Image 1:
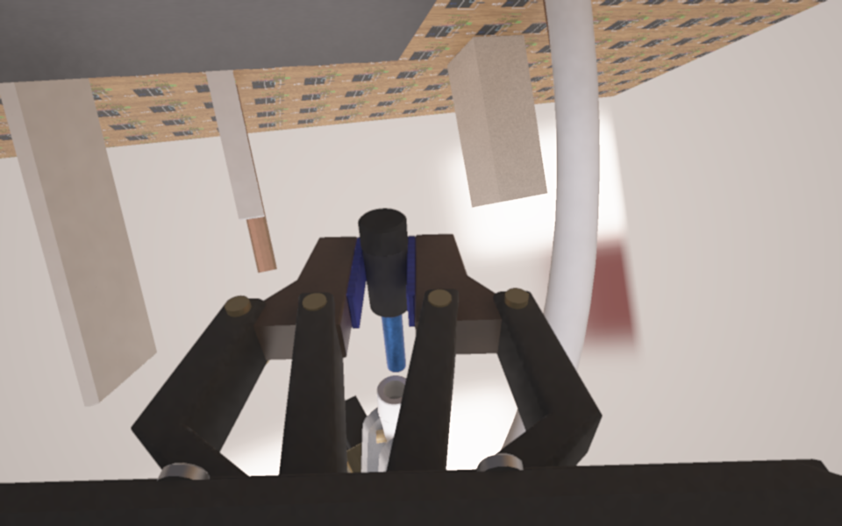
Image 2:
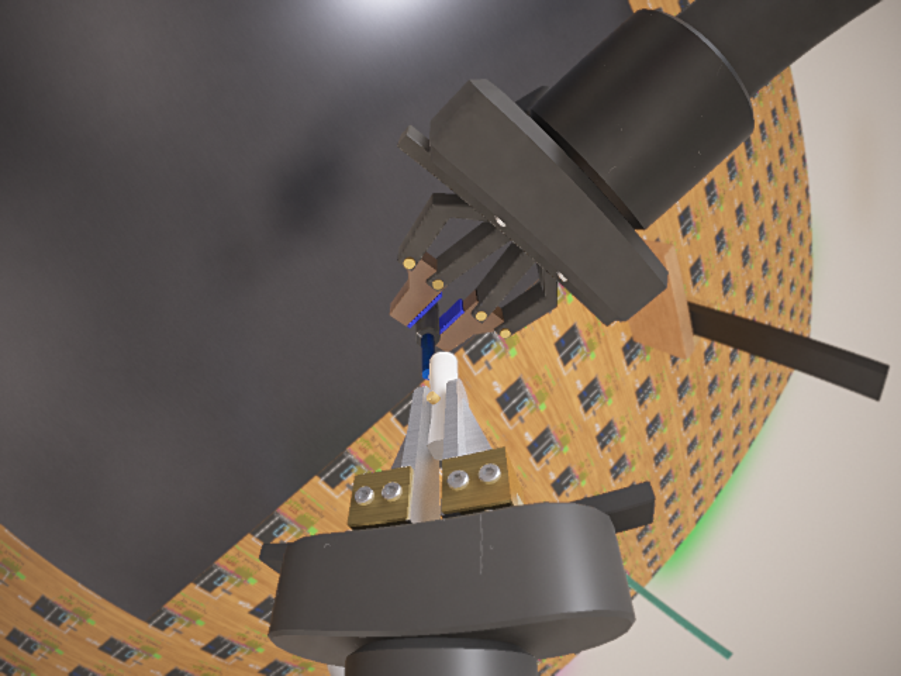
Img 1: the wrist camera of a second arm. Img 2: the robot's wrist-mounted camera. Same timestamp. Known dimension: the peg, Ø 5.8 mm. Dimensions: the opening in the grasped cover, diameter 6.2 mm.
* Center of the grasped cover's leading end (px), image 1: (394, 389)
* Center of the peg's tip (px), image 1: (396, 365)
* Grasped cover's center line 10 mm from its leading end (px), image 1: (395, 410)
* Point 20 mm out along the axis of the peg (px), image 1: (400, 407)
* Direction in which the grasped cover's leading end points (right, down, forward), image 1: [0.02, -0.79, -0.61]
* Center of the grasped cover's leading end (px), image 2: (443, 361)
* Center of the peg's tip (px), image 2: (429, 374)
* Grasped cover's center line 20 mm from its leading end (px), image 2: (442, 399)
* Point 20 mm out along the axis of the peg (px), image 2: (431, 411)
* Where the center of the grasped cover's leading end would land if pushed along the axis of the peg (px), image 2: (443, 361)
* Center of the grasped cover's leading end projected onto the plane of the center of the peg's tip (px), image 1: (394, 388)

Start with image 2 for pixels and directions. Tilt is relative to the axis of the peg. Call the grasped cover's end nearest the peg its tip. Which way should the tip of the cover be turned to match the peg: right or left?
Left

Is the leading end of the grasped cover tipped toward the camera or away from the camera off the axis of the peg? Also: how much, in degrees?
0°

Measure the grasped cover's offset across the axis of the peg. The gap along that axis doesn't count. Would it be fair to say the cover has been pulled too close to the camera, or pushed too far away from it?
pulled

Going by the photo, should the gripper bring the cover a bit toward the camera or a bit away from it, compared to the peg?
A bit away from the camera, 6.3 mm.

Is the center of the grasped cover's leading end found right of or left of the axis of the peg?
Right

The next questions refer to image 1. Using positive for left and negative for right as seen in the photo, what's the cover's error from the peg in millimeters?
+1.2 mm

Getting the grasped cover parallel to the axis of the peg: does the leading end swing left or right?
Left

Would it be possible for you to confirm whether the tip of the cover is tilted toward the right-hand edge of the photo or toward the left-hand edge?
It is tilted toward the right-hand edge.
